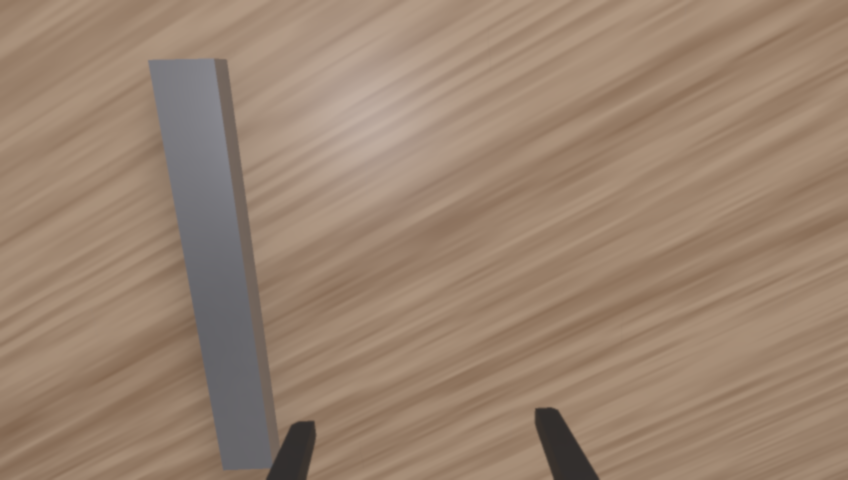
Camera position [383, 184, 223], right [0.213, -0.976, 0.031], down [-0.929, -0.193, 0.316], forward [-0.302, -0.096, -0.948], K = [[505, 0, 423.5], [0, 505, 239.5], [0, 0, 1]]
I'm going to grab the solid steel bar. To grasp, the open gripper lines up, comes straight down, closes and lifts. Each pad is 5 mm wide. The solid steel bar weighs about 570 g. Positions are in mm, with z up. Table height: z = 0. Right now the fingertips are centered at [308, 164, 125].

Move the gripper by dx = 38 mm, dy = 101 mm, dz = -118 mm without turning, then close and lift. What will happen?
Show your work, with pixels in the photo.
Open fingertips: [135, 121] and [259, 115]
Their height above the table: 7 mm
Way in: clear.
The fingers overlap it by 8 mm from their tips.
Width at the pads: 24 mm
Once gripped, the pads press on it head-on.
Weight: about 570 g
Center of mass: [224, 285], 75 mm horizontally from the middle of where it's gripped
That's more twist than the pads can resist.
Answer: It swings in the fingers, since they grip too far from its center of mass.

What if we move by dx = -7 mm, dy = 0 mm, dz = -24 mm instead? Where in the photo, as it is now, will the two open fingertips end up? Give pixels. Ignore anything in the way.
[326, 390] and [507, 380]

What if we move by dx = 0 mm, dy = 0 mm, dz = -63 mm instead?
[346, 308] and [492, 300]

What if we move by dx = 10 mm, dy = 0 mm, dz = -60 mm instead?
[350, 285] and [500, 277]
